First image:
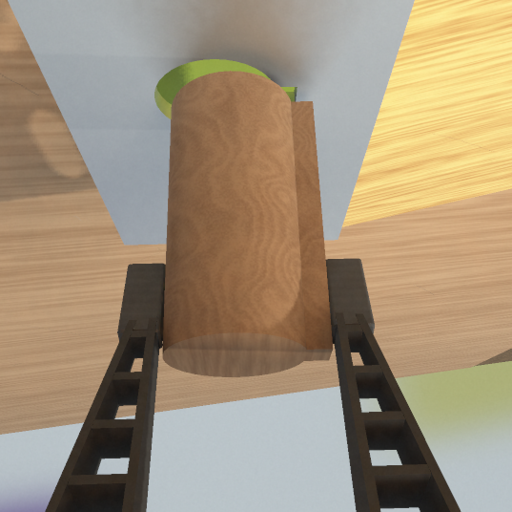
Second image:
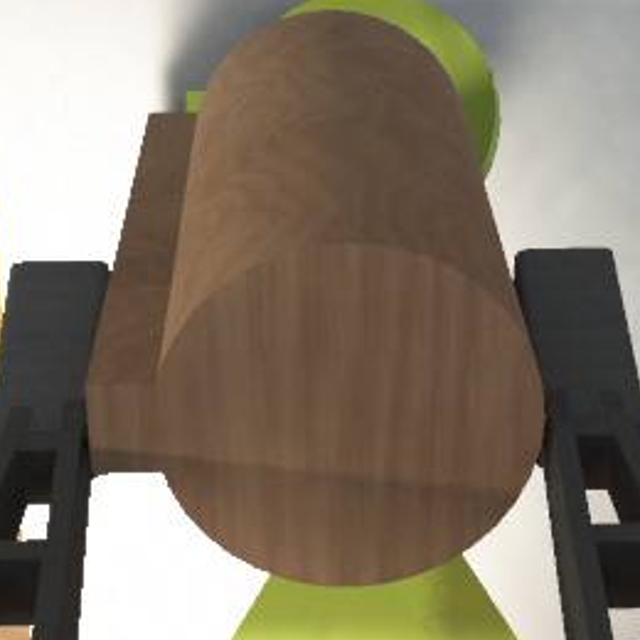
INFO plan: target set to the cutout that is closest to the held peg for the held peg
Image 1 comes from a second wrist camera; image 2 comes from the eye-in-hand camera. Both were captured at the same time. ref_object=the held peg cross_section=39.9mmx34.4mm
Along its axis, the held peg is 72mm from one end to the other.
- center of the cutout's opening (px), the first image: [216, 98]
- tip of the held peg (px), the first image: [232, 112]
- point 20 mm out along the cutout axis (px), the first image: [216, 159]
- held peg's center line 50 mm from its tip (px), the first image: [234, 272]
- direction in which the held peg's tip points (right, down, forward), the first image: [-0.03, -0.90, 0.43]
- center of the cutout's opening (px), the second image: [364, 124]
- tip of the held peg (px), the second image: [330, 141]
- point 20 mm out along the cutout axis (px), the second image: [370, 166]
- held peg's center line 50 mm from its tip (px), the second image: [341, 313]
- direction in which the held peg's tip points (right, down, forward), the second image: [-0.03, -0.40, 0.91]
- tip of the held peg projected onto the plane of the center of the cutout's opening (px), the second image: [329, 131]
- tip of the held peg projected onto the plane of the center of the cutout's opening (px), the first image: [231, 96]
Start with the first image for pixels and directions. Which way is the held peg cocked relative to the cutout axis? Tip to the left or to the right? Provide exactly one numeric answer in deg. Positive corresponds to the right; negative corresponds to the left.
0
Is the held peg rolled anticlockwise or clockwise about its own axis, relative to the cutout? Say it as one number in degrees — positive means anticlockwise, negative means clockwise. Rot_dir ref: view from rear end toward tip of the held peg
0
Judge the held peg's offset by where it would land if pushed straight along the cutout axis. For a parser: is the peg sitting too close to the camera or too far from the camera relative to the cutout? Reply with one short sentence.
It is too close to the camera.
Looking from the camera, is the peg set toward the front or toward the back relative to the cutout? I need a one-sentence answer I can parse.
It is set toward the front.
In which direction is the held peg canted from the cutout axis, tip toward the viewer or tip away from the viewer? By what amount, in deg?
away, 5 degrees
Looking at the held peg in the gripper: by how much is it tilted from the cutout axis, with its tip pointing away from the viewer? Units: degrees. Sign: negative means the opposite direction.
+5
